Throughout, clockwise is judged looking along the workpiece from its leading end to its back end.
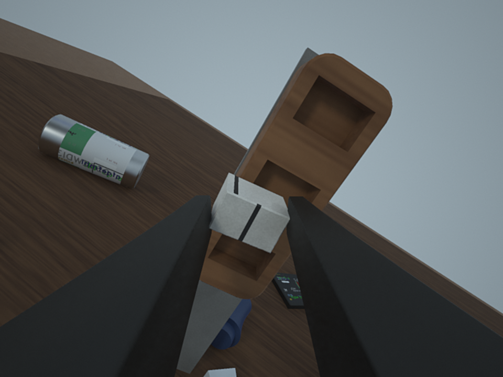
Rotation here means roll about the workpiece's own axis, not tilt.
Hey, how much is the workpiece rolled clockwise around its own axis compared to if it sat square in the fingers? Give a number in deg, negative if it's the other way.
-25
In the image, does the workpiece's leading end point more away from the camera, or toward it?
away
